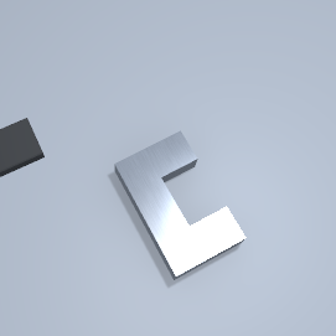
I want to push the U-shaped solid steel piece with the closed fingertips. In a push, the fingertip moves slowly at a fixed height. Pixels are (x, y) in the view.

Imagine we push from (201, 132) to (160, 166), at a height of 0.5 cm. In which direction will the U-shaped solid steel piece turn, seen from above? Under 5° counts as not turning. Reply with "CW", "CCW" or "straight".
CCW
